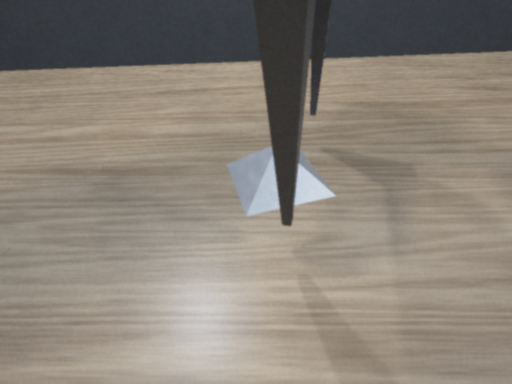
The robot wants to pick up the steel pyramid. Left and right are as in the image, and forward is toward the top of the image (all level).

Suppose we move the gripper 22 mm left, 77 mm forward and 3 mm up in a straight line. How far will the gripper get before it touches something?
All the way
